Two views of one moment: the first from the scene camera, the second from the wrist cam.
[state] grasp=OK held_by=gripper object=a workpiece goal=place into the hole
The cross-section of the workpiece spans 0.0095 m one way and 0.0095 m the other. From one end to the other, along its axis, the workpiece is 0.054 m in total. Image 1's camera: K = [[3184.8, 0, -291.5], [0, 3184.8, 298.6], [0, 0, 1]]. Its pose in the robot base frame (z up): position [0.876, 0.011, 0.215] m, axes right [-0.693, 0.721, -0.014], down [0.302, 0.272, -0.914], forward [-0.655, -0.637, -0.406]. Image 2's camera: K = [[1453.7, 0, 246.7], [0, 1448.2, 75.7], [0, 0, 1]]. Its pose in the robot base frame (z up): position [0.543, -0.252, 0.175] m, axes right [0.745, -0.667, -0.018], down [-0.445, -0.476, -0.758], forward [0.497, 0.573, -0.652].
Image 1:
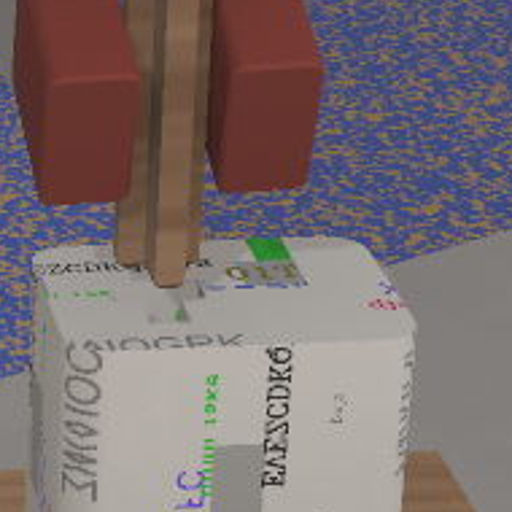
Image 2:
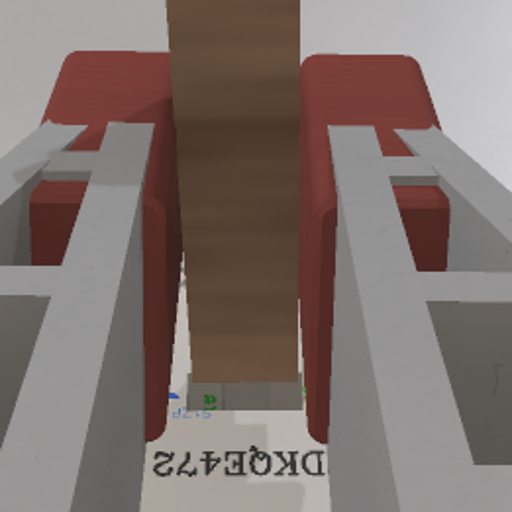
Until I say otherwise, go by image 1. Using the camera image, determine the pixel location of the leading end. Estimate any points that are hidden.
(161, 273)
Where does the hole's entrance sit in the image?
(161, 303)
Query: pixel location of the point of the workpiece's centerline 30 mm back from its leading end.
(172, 26)
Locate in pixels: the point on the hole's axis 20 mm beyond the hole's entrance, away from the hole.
(169, 141)
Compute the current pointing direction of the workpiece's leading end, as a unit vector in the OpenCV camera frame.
[0.01, 0.91, 0.41]
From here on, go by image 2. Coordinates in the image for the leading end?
(245, 345)
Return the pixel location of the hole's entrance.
(245, 363)
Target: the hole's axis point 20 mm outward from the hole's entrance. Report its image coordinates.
(240, 217)
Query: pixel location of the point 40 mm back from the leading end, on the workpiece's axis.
(235, 7)
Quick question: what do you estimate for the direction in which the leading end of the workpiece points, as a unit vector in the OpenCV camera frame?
[0.02, 0.76, 0.65]
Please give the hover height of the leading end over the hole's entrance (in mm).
3.5 mm
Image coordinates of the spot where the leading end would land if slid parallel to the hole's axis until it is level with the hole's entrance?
(246, 368)
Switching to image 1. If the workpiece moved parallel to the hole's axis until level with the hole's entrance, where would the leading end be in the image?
(159, 301)
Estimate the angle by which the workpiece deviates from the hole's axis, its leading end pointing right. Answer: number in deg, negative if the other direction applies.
0
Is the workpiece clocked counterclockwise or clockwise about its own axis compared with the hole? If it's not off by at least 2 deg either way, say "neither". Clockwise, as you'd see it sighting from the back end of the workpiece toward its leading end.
neither
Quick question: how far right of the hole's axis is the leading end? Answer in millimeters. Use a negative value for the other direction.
-0.2
